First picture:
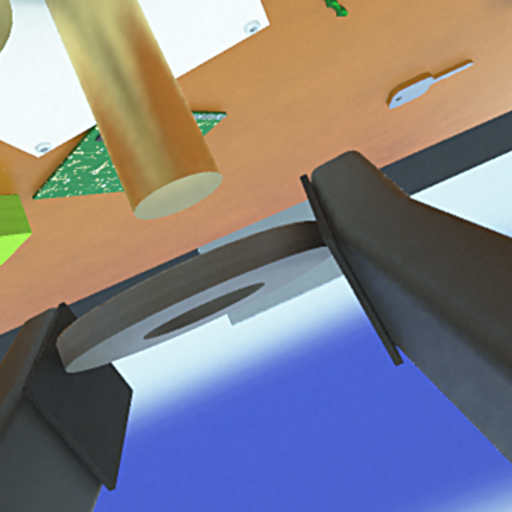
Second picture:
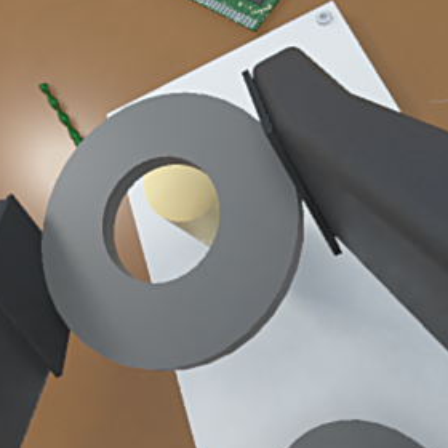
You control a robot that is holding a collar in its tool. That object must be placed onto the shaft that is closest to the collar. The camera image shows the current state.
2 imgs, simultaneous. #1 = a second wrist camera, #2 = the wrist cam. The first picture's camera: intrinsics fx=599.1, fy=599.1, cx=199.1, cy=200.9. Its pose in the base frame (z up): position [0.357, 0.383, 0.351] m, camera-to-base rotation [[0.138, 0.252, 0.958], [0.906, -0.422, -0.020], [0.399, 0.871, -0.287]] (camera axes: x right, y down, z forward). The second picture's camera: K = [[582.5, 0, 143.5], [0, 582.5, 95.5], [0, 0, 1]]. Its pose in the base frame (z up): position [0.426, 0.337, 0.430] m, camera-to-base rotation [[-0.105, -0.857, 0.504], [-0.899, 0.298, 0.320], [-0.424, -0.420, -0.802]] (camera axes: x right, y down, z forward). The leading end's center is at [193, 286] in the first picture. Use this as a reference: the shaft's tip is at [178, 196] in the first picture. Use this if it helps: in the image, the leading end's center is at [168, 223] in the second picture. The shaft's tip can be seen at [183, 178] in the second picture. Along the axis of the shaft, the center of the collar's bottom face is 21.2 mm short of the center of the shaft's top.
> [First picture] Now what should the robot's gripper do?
Move the collar 4.3 mm to the right and 16.5 mm further from the camera. Then slide it straight on.
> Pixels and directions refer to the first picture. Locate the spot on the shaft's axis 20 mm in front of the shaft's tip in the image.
[218, 284]
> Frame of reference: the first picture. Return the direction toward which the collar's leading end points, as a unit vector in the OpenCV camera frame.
[-0.41, -0.87, 0.27]
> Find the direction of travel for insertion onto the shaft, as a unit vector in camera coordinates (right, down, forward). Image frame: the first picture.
[-0.40, -0.87, 0.29]
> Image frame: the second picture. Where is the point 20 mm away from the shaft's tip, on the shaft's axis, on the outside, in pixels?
[146, 147]
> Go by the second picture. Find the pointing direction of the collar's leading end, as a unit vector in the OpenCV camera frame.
[0.43, 0.44, 0.79]
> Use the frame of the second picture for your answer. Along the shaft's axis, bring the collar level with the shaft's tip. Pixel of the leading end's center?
[207, 248]
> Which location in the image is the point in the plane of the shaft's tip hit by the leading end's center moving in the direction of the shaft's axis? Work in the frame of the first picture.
[147, 180]
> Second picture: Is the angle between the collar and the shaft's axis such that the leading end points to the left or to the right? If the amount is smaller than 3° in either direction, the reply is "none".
none
